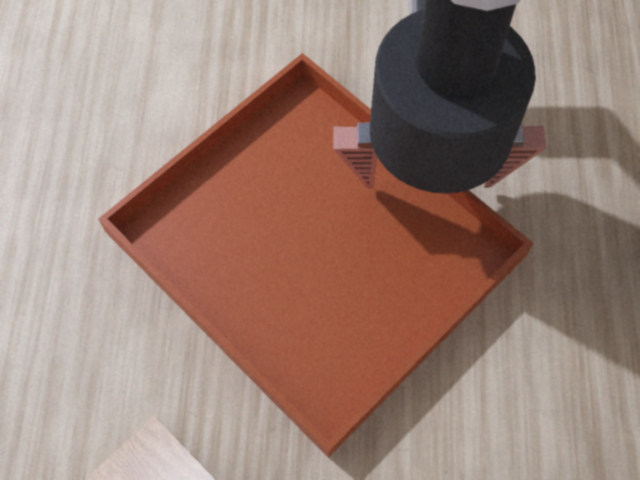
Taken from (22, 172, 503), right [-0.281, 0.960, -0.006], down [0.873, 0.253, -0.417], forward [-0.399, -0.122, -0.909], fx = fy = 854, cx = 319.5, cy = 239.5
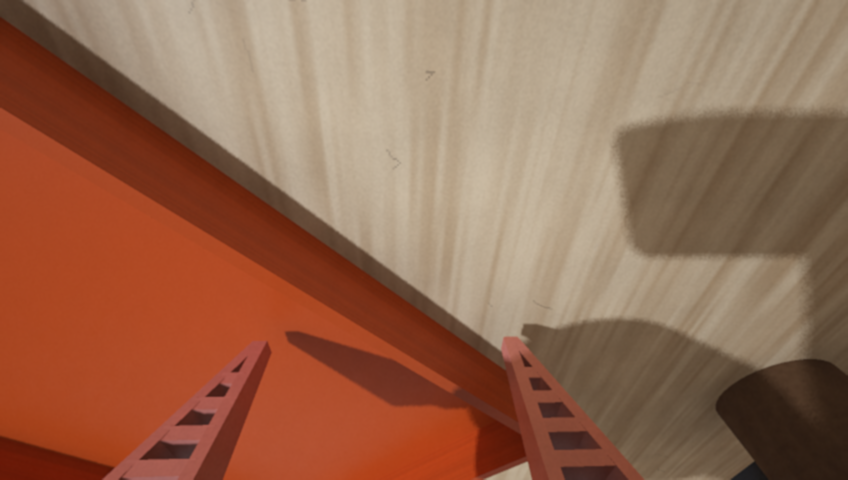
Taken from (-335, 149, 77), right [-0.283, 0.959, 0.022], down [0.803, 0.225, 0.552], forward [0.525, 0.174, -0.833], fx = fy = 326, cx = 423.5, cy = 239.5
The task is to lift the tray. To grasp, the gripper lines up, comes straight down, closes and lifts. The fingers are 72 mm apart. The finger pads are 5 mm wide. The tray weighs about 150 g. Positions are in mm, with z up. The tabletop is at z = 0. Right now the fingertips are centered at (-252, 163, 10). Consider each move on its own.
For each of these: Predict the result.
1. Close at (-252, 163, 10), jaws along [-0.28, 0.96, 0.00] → It swings in the fingers, since they grip too far from its center of mass.
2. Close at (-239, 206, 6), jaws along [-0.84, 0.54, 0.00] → It's held firmly, and lifts cleanly.
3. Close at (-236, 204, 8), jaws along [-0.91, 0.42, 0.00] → It's held firmly, and lifts cleanly.
